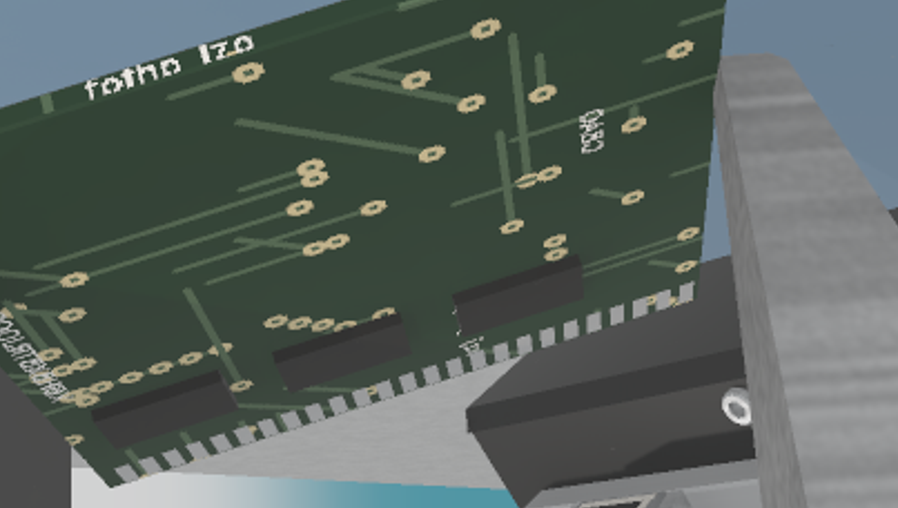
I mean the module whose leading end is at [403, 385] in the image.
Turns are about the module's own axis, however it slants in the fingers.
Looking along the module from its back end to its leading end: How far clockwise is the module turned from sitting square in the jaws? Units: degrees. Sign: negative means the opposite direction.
-14

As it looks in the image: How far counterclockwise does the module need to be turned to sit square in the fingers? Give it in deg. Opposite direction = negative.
-14
